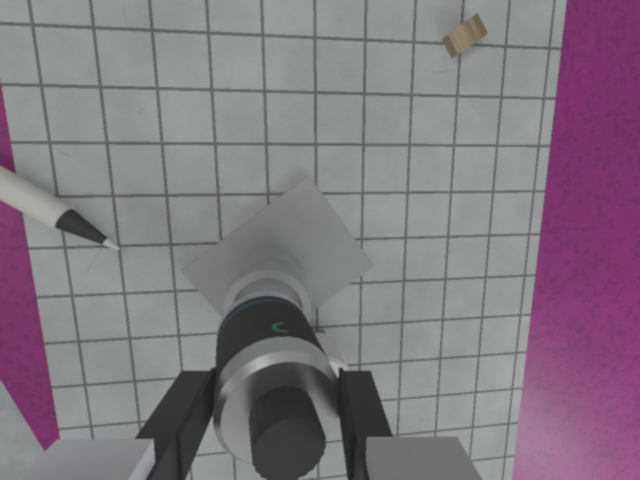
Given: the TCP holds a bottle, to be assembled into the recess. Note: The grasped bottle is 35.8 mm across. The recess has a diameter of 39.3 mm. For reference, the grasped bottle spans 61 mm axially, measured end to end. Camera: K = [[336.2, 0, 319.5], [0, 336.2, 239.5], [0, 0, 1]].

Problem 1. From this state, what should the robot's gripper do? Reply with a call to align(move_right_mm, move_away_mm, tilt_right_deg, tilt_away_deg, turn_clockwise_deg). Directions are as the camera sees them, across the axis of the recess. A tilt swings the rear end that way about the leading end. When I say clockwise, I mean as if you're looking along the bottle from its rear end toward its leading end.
align(1.6, 11.9, -8, -1, 0)
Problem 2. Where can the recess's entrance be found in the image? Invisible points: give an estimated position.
x=267, y=312
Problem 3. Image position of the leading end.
x=262, y=330
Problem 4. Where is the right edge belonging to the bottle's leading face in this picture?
x=300, y=329
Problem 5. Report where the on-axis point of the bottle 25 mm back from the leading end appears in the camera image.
x=270, y=364
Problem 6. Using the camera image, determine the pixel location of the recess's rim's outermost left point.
x=231, y=310
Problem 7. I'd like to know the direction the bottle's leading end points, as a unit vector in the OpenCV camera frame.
[-0.27, -0.21, 0.94]
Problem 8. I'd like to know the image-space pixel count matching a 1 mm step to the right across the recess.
1.8
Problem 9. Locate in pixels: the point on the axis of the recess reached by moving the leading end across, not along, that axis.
x=264, y=357
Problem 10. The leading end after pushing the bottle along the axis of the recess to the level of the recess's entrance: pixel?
x=266, y=291
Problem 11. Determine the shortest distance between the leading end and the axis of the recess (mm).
12.0
